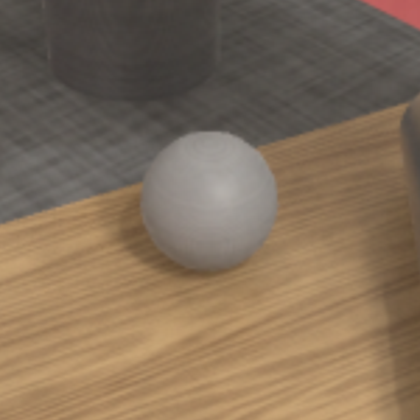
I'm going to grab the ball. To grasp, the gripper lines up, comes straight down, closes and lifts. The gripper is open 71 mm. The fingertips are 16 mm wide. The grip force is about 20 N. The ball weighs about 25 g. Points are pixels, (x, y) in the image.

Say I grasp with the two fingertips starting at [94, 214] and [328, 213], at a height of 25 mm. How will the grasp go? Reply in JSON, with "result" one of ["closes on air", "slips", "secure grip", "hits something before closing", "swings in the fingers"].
{"result": "secure grip"}
